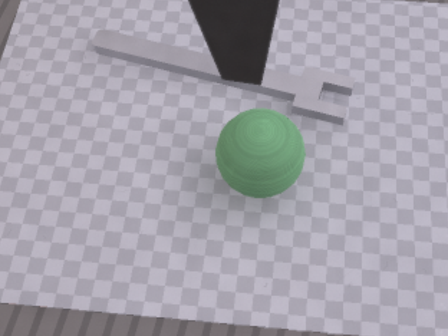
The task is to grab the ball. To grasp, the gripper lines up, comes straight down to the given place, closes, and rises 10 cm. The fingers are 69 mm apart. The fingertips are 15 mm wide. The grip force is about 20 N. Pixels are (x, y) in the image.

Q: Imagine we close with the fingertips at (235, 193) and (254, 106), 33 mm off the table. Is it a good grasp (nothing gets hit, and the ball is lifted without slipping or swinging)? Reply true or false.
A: true
